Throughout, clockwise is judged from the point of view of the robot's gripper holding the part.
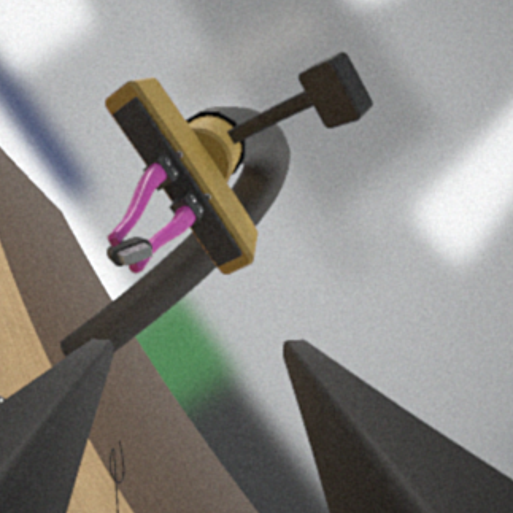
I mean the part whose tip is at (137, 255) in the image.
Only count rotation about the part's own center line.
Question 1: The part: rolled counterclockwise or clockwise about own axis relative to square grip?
counterclockwise
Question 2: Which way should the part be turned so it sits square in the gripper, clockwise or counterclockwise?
clockwise
